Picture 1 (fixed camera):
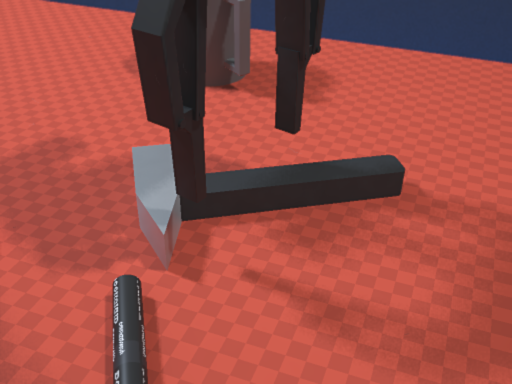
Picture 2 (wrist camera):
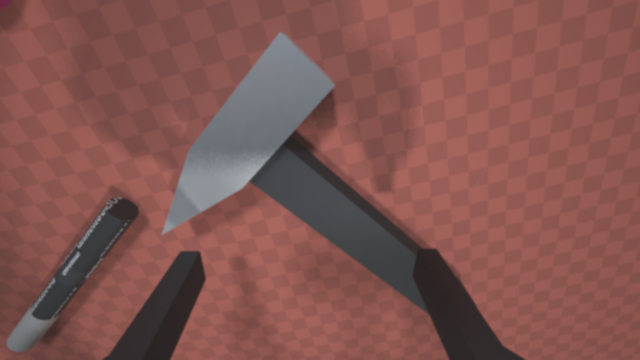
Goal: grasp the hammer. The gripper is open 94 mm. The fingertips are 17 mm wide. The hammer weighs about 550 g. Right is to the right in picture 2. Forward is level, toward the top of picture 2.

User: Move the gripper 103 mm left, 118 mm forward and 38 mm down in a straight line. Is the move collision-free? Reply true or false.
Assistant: false
